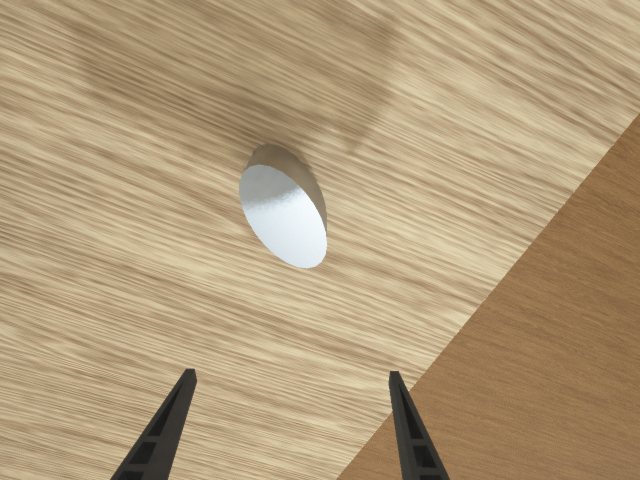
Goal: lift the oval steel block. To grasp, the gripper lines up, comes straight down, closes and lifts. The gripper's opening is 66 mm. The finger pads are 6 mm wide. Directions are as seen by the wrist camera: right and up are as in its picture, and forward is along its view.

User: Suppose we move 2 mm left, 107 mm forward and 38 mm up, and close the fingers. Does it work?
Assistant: No
